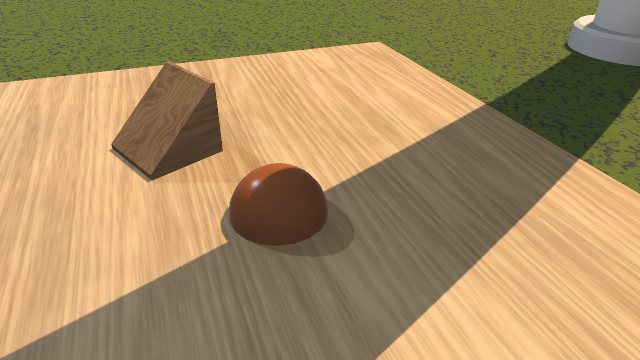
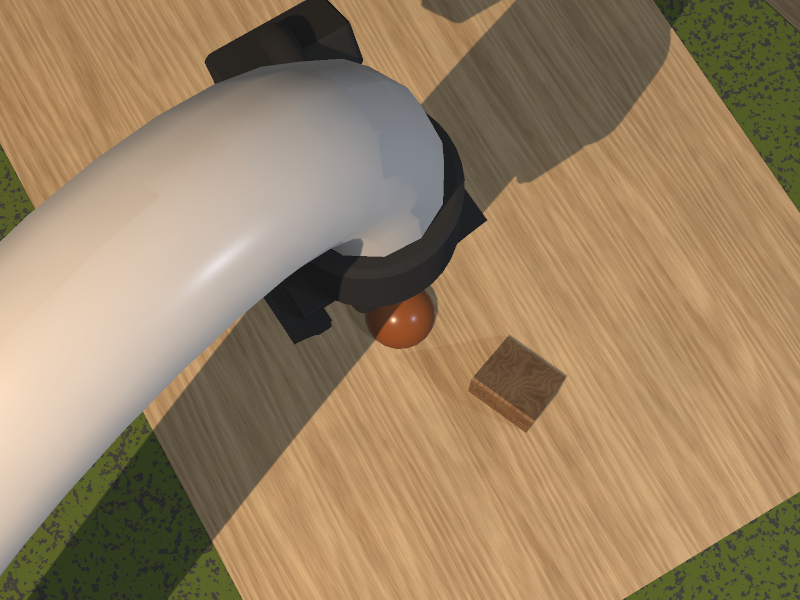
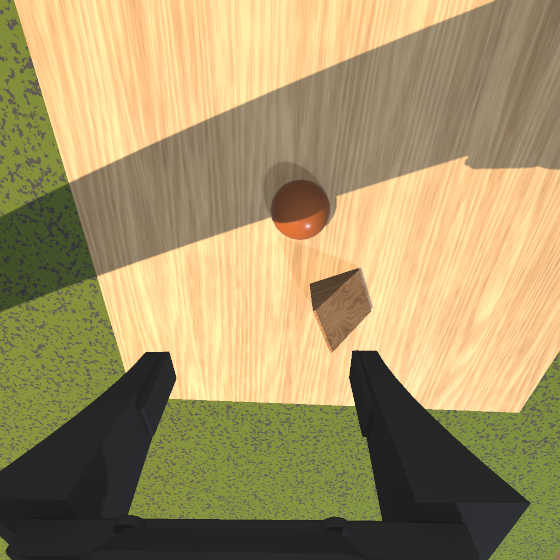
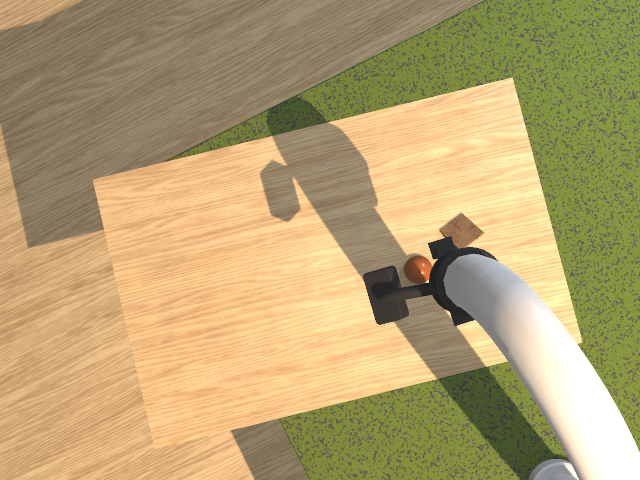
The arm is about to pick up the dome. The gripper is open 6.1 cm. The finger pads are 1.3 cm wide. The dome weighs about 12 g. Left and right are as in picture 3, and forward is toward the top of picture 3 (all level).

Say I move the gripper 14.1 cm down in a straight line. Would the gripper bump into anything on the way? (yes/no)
yes
